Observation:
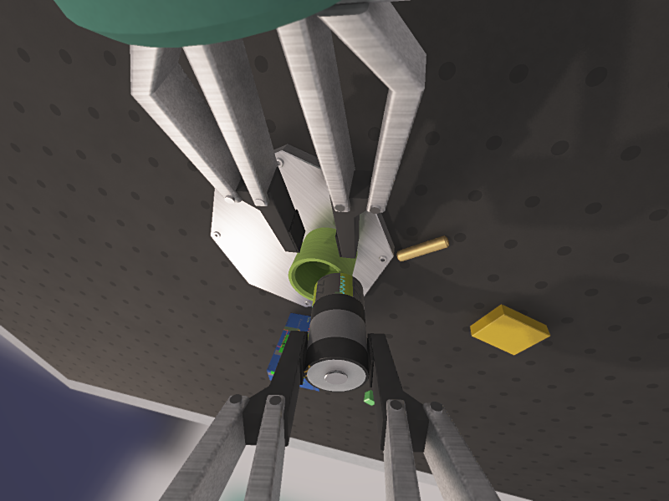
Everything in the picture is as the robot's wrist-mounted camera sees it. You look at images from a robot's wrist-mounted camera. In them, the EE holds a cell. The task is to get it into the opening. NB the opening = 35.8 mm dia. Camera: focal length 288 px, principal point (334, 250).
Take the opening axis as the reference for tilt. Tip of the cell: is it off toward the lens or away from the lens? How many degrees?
Away from the lens, 6°
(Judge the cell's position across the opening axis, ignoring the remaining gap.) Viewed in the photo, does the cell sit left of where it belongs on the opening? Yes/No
No
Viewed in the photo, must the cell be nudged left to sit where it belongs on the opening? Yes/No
Yes
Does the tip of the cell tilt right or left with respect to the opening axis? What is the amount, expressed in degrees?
Left, 10 degrees
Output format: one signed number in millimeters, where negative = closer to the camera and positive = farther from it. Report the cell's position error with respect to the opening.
-5.3
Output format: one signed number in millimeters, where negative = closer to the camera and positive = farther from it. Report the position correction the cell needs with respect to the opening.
5.3
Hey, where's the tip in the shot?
(338, 290)
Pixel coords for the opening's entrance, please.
(318, 282)
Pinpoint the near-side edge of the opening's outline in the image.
(323, 265)
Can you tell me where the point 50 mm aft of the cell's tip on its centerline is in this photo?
(336, 357)
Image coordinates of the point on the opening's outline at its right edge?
(342, 290)
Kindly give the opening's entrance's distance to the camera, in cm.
20.4 cm
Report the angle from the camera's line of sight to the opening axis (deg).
49 degrees
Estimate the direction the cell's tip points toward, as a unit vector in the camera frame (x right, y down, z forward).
[0.03, -0.60, 0.80]
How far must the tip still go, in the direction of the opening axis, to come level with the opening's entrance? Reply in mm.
6.3 mm
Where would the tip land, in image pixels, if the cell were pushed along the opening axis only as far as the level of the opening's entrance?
(340, 284)
